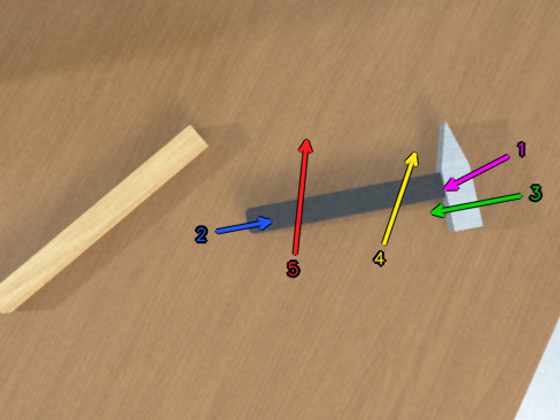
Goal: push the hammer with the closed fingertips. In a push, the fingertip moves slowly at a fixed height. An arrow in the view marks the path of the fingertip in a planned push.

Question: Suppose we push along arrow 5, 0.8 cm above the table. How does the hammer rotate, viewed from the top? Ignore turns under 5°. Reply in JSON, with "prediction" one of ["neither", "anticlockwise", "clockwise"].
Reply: {"prediction": "clockwise"}
